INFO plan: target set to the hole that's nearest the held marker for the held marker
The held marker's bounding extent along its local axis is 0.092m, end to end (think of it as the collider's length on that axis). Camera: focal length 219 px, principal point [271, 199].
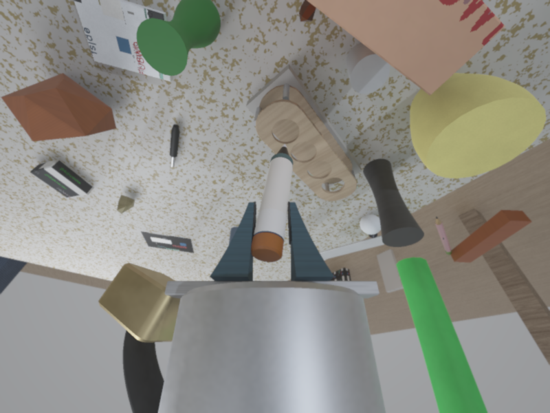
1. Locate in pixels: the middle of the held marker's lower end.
[284, 145]
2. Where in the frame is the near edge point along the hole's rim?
[286, 119]
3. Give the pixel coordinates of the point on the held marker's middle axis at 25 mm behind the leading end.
[281, 166]
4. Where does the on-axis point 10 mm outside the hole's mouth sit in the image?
[285, 139]
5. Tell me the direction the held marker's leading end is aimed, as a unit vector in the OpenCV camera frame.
[0.14, -0.75, 0.65]
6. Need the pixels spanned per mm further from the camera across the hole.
1.1
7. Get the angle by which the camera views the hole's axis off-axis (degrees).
32
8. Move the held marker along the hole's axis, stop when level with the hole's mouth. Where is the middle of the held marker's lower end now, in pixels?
[285, 136]
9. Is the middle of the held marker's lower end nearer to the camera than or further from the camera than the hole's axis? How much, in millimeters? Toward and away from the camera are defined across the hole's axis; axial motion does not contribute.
4 mm further
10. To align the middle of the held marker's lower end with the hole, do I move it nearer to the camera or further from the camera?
nearer
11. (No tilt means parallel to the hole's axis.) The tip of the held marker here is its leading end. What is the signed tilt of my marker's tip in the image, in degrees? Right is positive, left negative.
4°
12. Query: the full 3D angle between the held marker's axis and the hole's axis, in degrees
4
